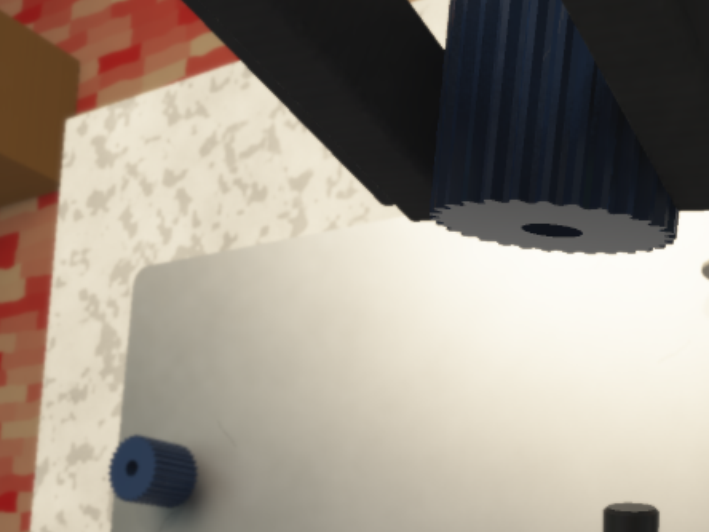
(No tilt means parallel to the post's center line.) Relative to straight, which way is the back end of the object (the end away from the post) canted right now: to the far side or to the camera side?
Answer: Far side
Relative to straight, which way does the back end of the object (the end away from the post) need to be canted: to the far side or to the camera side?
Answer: Camera side
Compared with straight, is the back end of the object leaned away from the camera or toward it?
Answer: Away from the camera
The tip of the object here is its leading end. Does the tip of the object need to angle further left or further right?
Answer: Further right
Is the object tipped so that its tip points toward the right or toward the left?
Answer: Its tip points toward the left.
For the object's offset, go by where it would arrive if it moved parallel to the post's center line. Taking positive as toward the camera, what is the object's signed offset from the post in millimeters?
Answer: -4 mm
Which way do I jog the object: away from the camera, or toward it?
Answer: toward
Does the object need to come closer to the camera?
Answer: Yes.
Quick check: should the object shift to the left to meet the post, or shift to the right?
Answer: It should shift to the right.
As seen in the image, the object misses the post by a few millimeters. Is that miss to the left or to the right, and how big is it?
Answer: To the left, 9 mm
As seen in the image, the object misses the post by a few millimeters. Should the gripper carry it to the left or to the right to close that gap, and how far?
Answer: To the right, 9 mm
